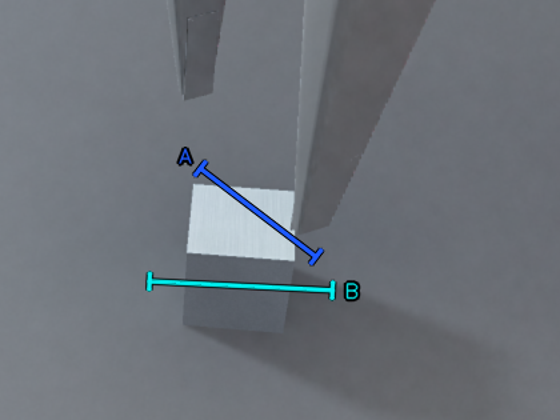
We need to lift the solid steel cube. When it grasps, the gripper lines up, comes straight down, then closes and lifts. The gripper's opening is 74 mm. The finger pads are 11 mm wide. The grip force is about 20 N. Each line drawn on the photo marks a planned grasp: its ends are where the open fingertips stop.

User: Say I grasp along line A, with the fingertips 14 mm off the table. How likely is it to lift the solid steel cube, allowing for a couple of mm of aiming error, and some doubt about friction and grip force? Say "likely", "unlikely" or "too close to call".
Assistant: unlikely
